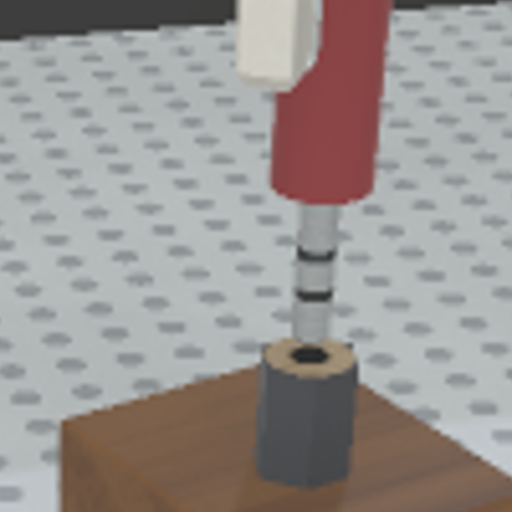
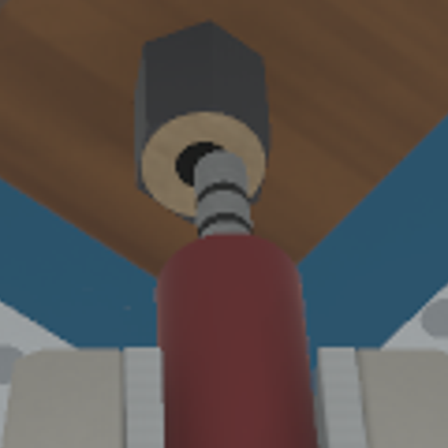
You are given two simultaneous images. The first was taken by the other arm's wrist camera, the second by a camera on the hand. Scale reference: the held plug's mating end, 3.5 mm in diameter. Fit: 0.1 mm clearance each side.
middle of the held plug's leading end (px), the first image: (309, 339)
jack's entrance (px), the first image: (309, 356)
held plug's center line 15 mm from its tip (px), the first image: (322, 173)
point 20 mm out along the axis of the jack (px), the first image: (327, 131)
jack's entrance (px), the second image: (203, 165)
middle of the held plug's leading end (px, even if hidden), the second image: (220, 168)
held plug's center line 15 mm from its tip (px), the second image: (229, 302)
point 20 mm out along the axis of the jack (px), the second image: (214, 345)
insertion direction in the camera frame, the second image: [0.00, -0.63, 0.77]
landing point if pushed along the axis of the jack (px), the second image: (219, 160)
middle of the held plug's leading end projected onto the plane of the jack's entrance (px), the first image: (308, 350)

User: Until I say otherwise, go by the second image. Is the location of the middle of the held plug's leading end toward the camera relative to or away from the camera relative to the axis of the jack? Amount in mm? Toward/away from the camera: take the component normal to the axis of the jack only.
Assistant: 0.3 mm toward

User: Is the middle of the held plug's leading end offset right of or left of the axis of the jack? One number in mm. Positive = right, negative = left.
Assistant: +1.1

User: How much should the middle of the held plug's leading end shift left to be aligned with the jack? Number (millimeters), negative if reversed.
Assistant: +1.1

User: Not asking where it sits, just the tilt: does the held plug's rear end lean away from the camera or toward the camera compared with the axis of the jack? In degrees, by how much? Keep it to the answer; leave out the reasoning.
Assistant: 0 deg
